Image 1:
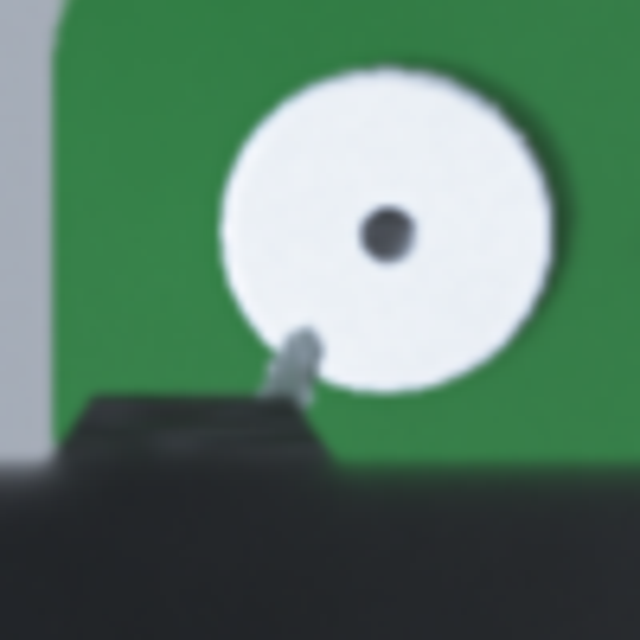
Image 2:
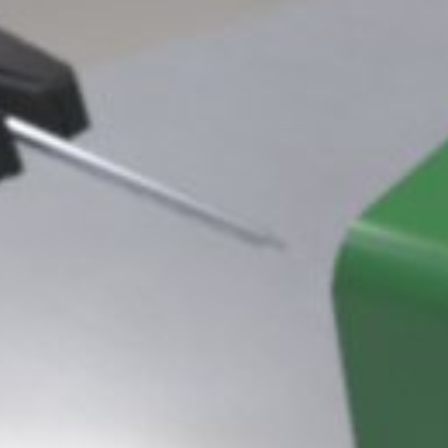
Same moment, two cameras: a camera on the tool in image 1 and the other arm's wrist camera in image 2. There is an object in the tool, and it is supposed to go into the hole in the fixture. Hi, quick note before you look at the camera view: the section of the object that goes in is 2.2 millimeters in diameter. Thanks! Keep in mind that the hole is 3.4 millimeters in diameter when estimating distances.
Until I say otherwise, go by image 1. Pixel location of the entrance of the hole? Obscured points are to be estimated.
(388, 235)
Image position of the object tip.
(310, 326)
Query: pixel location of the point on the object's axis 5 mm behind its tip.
(298, 361)
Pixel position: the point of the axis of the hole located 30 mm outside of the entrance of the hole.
(422, 438)
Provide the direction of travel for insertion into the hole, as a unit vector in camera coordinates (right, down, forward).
[0.01, -0.16, 0.99]
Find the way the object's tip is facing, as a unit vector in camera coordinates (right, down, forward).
[0.15, -0.16, 0.98]
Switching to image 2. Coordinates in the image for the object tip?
(287, 248)
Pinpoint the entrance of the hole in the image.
(416, 322)
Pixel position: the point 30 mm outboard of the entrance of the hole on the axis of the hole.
(181, 251)
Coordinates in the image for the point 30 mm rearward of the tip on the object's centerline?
(57, 148)
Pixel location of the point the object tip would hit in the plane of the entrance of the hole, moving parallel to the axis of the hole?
(412, 285)
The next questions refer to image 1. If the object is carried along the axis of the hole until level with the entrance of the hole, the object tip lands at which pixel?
(302, 234)
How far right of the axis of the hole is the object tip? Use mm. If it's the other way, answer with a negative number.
-4.5
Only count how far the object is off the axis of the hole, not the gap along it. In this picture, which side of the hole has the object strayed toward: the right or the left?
It has strayed toward the left.
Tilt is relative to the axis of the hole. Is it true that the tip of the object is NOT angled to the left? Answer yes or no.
yes
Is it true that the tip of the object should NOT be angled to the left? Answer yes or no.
no
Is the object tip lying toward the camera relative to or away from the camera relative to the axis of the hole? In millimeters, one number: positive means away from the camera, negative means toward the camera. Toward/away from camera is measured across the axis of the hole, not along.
-0.6
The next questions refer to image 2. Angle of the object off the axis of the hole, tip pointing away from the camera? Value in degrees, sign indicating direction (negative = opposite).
5
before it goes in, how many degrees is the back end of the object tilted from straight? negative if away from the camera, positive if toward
+5°
